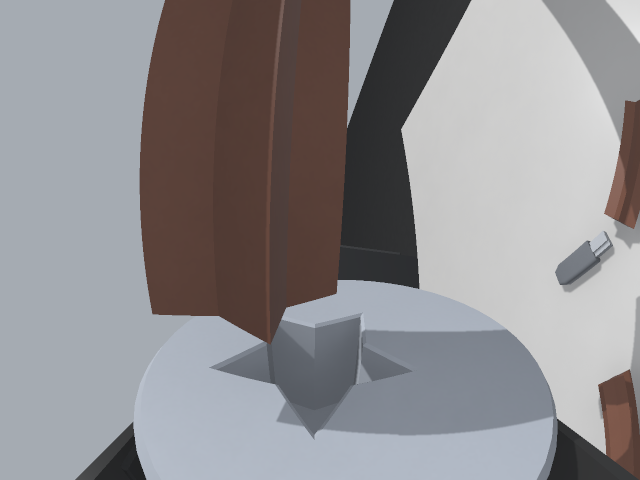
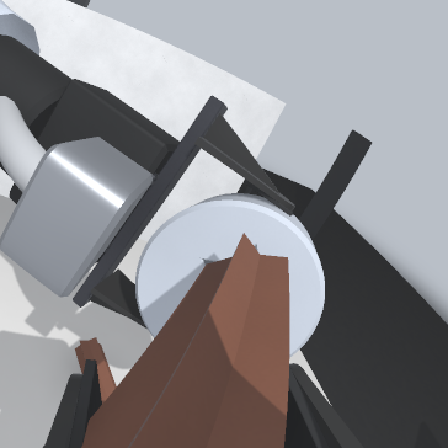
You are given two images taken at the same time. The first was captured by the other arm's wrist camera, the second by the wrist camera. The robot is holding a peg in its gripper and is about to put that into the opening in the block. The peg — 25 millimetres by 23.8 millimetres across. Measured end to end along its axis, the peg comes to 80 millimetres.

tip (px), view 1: [243, 293]
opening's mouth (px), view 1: [314, 353]
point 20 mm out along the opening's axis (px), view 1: [315, 234]
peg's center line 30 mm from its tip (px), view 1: [250, 72]
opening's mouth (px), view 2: [238, 287]
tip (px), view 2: [247, 273]
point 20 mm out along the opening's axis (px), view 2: [229, 311]
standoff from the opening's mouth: 12.1 mm
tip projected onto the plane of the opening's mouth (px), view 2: [251, 262]
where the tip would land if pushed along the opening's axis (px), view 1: [252, 360]
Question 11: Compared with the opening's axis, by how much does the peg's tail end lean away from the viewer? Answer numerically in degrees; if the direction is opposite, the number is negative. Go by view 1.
1
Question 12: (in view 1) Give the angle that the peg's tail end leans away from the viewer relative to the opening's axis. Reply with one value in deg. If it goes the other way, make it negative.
1
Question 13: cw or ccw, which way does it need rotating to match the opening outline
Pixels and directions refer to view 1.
cw
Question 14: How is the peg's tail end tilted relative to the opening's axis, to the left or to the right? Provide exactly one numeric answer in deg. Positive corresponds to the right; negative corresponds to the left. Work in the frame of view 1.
3
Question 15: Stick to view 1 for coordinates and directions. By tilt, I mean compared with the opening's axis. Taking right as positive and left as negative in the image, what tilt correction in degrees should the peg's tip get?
3°
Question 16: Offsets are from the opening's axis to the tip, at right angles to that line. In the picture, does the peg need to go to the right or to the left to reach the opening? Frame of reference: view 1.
It needs to go to the right.
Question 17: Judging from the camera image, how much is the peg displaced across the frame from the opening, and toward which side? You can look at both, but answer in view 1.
10.2 mm toward the left
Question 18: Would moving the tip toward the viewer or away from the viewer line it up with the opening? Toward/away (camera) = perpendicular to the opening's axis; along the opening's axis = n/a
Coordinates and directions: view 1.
away
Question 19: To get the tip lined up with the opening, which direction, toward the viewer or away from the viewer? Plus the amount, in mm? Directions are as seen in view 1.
away, 1.0 mm
